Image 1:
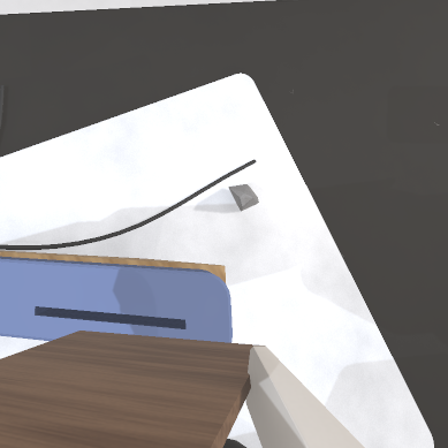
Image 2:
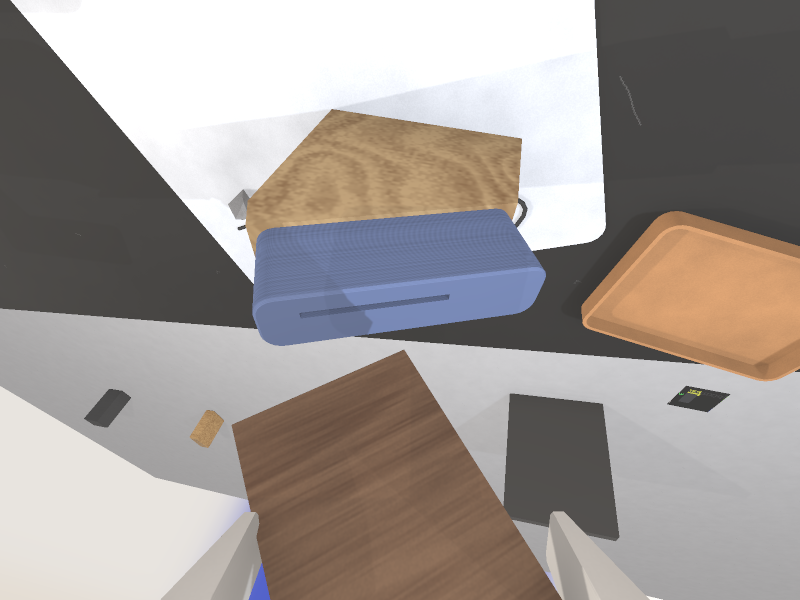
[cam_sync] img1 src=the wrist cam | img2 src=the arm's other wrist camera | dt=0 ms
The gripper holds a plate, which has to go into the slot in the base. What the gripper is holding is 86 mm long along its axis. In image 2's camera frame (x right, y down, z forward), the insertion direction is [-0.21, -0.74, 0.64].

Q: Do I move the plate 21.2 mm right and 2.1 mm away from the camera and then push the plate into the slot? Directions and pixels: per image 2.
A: No. Tilt the plate's rear end 15° left, pivoting on its leading end. Roll it 3° clockwise, as seen from its rear end. Then make that move, and guide it straight in.
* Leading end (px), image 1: (164, 341)
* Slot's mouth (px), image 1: (107, 317)
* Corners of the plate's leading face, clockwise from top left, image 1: (80, 330), (265, 345), (266, 355), (80, 338)
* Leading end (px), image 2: (324, 386)
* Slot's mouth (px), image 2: (377, 306)
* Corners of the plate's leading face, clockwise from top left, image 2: (231, 424), (403, 349), (403, 353), (234, 427)
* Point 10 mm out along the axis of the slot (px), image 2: (382, 327)
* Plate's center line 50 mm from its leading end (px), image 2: (399, 562)
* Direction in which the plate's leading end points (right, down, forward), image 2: [-0.46, -0.65, 0.60]
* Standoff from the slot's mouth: 29.9 mm
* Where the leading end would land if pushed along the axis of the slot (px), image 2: (317, 311)
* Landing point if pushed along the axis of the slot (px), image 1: (167, 326)
